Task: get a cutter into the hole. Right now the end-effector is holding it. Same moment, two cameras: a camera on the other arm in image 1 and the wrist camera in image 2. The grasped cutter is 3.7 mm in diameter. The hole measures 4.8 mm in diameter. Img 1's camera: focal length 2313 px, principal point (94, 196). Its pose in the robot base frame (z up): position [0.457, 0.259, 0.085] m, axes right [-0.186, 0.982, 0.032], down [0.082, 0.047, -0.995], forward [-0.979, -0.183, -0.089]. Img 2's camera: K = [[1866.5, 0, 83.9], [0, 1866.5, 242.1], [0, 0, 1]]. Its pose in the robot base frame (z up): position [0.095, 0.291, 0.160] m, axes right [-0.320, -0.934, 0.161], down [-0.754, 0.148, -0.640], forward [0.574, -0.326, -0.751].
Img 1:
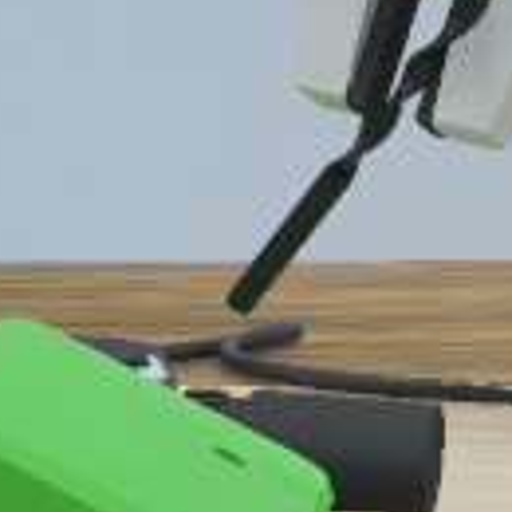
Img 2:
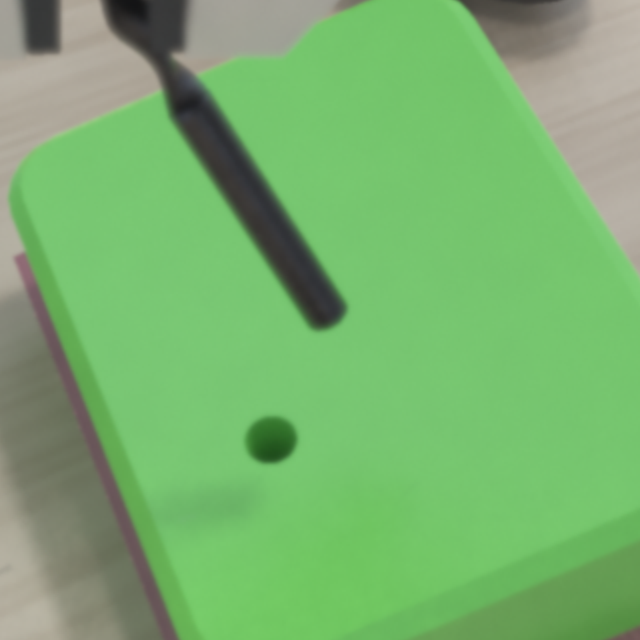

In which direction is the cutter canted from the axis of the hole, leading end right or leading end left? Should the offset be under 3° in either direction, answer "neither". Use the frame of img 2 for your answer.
right
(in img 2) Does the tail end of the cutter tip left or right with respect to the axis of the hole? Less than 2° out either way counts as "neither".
left
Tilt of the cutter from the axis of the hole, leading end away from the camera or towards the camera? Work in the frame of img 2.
towards
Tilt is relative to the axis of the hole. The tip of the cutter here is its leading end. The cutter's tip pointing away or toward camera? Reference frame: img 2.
toward
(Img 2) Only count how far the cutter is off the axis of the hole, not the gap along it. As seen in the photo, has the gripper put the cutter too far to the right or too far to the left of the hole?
It has put it too far to the right.
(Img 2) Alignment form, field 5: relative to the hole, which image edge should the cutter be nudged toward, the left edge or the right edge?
Left edge
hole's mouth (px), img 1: (229, 456)
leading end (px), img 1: (237, 305)
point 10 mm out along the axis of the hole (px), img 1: (264, 386)
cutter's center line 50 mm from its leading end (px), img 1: (463, 14)
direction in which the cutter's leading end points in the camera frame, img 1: [-0.48, 0.69, 0.55]
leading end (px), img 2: (329, 317)
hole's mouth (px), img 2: (270, 439)
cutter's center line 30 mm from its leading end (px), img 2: (147, 41)
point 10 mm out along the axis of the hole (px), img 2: (253, 388)
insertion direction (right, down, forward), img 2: [0.23, 0.52, 0.82]
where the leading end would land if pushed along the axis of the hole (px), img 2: (353, 414)
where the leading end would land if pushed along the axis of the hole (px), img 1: (176, 427)
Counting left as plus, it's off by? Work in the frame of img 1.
7.6 mm
